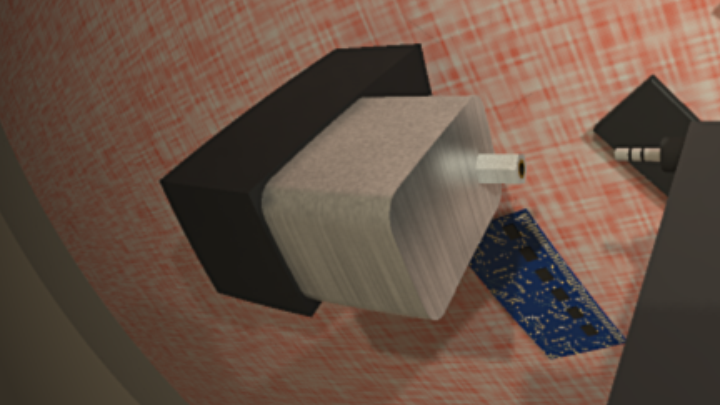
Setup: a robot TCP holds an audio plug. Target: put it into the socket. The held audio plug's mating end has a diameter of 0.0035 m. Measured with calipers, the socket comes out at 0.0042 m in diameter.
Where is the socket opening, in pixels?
[521, 168]
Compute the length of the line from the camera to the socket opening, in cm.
17.4 cm
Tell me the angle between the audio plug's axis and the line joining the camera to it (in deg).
68°
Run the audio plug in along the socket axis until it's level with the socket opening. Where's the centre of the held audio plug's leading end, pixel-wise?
[506, 154]
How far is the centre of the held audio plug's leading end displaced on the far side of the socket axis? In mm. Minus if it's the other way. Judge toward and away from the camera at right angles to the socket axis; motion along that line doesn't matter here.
-12.9
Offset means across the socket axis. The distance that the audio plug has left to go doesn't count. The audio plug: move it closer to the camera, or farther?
Farther
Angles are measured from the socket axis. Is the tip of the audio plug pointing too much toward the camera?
No
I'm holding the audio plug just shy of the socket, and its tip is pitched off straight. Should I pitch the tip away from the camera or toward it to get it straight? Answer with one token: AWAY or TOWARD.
TOWARD
